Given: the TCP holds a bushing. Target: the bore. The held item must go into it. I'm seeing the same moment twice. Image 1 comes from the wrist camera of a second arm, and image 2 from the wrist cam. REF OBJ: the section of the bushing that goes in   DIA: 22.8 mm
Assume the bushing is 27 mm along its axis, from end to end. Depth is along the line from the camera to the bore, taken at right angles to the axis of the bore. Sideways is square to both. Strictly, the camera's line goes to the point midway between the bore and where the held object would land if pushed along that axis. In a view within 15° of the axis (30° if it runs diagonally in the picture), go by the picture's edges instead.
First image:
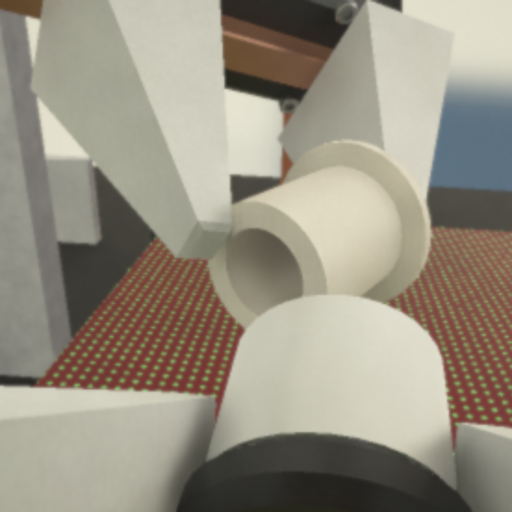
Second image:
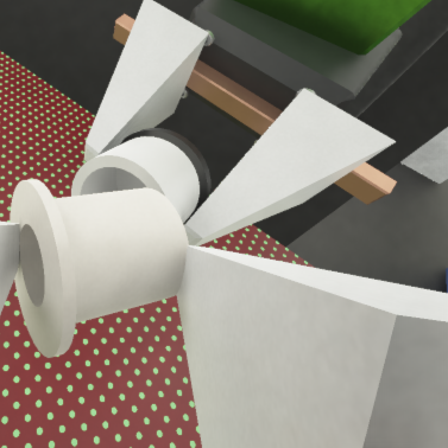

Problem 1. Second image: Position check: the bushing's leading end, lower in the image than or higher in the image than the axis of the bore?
lower
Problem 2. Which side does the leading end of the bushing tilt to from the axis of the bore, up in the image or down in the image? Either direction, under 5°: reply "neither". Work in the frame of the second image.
down
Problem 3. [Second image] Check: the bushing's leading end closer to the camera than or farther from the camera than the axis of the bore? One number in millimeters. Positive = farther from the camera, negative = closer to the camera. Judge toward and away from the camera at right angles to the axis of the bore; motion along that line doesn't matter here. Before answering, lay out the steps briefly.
The second image: leading end at [151, 241], bore at [116, 209]
The first image: leading end at [262, 275], bore at [336, 374]
Let g be the gap along the axis, d the offset away from the second image's camera, and s the offset downward in the second image
s ≈ 10.7 mm
In the second image it looks -1.7 mm out along the axis: 0.62 g + 0.78 d - 0.07 s = -1.7
In the first image it looks 13.6 mm out along the axis: 0.74 g - 0.67 d - 0.11 s = 13.6
Solving: g = 11.0 mm, d = -9.9 mm
Answer: -9.9
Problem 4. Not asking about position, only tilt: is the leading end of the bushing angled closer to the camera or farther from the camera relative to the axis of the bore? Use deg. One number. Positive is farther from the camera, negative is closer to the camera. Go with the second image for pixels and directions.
-16
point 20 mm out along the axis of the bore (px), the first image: [344, 286]
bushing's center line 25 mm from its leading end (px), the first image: [347, 227]
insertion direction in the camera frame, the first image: [-0.14, 0.62, -0.77]
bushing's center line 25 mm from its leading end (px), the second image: [38, 263]
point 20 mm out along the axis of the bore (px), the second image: [70, 243]
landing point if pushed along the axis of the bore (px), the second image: [171, 220]
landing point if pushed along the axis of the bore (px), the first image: [249, 324]
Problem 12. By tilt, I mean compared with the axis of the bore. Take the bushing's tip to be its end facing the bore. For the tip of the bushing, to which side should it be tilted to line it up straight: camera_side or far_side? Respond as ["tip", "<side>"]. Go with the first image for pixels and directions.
["tip", "far_side"]
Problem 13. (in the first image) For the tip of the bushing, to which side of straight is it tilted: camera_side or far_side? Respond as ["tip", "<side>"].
["tip", "camera_side"]
